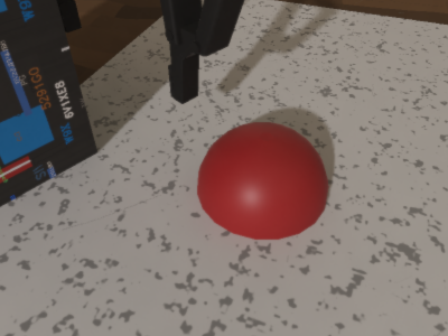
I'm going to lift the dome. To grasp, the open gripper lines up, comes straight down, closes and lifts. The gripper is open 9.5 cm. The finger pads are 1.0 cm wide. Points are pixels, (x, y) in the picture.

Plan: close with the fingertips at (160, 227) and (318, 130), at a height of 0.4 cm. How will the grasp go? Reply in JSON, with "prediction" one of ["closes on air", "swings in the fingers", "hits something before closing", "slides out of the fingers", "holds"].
{"prediction": "holds"}
